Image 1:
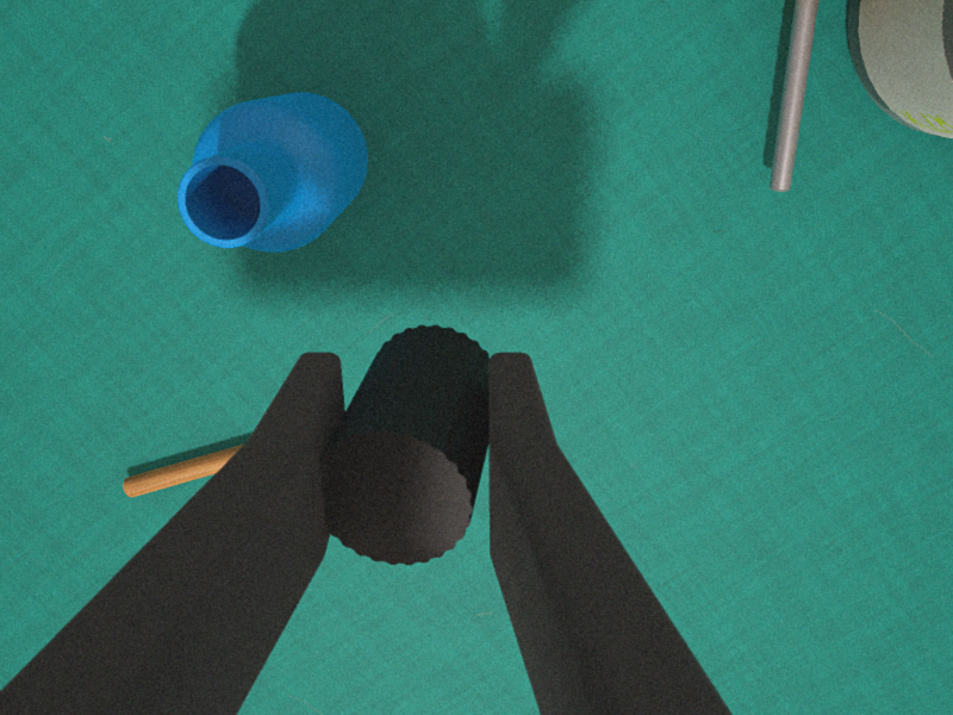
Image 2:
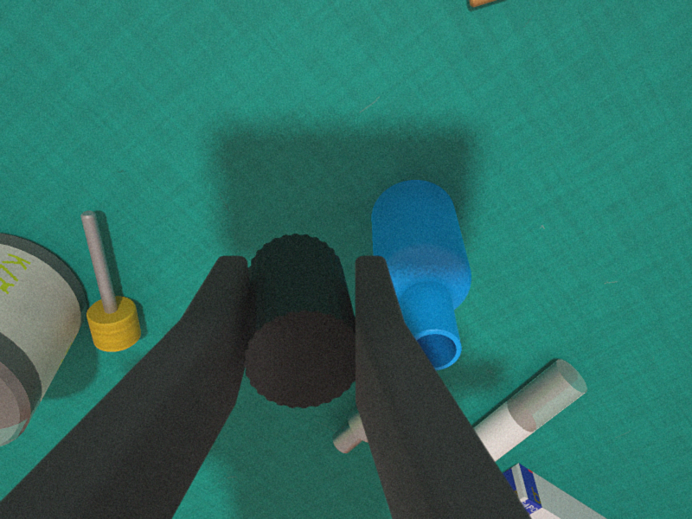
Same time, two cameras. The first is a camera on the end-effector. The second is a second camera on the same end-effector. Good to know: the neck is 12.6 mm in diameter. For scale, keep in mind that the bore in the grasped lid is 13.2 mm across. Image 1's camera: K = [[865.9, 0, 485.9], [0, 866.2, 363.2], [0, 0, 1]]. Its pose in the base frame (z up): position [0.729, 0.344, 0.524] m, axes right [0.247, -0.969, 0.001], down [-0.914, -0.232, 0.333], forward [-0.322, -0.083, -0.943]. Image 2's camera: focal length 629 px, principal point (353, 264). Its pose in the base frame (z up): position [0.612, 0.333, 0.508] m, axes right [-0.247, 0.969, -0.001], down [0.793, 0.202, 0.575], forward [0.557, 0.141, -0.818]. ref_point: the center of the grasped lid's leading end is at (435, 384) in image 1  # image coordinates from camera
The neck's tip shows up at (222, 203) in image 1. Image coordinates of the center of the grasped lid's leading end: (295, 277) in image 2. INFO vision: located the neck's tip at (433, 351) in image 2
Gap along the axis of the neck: 5.5 mm
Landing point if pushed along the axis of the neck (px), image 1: (437, 371)
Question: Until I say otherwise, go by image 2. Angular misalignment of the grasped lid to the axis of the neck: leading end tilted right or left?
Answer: Left
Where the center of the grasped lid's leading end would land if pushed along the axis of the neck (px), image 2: (297, 261)
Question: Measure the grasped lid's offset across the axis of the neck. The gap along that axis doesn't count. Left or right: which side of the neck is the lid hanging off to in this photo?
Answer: left
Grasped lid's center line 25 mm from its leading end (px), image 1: (396, 486)
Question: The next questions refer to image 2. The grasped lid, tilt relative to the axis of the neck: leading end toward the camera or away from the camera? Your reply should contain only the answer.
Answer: Away
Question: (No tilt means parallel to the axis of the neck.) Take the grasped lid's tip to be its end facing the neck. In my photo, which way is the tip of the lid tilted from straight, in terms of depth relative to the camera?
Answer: Away from the camera
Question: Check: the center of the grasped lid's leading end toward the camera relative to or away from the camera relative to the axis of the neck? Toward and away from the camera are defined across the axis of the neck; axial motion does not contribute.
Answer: Toward
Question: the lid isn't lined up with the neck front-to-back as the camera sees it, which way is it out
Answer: forward, toward the camera
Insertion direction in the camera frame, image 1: [0.00, -0.33, 0.94]
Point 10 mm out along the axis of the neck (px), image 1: (200, 215)
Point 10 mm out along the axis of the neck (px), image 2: (438, 383)
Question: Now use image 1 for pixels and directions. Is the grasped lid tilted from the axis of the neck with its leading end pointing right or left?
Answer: Right
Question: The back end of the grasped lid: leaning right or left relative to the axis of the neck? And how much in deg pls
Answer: Left, 7°
